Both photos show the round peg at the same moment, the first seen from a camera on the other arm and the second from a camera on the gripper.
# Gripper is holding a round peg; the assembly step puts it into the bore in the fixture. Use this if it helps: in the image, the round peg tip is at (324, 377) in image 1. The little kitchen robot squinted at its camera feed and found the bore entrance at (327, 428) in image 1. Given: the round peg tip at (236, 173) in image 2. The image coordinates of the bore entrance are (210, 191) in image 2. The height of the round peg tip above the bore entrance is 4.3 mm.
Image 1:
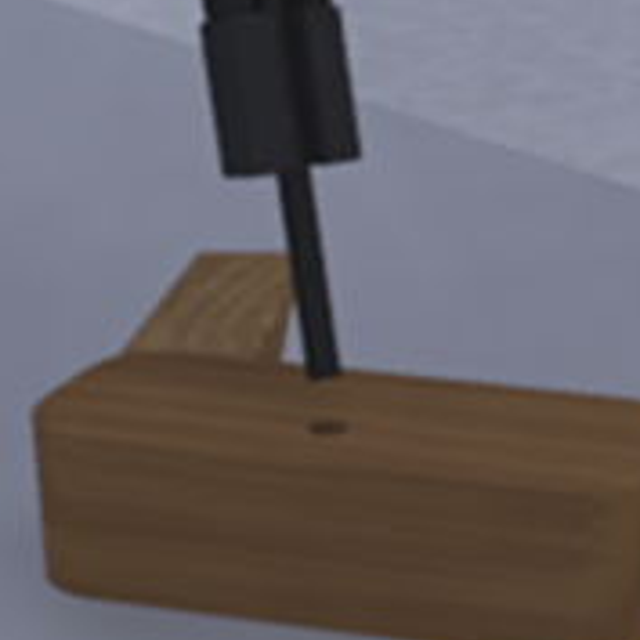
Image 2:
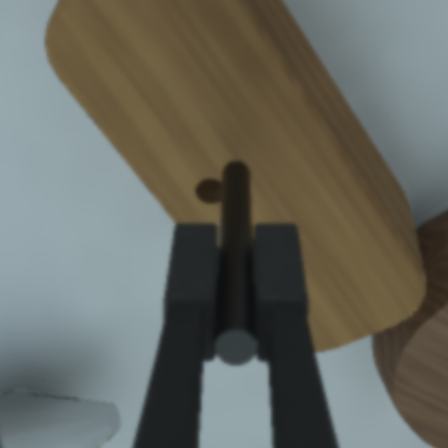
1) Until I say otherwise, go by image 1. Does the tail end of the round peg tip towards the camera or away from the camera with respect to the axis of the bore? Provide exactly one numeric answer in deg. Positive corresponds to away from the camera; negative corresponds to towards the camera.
11.3

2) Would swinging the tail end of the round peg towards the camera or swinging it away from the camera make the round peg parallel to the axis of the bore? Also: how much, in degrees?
11.3 degrees towards

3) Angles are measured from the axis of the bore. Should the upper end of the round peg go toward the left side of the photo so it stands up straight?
No

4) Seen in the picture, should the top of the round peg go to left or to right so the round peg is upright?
right

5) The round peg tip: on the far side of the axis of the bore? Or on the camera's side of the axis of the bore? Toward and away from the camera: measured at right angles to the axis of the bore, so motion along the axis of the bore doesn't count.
far side

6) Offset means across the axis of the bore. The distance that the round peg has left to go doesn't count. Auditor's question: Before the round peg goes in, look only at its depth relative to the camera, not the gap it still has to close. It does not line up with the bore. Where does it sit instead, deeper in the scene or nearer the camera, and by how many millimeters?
Deeper in the scene, 8 mm
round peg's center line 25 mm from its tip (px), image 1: (296, 194)
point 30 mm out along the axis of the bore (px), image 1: (318, 211)
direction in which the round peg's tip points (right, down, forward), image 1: [0.12, 0.97, 0.19]
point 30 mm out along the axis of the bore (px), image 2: (201, 308)
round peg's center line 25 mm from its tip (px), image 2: (236, 239)
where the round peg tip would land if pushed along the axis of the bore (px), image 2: (236, 159)
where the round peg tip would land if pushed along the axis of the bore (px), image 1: (325, 406)
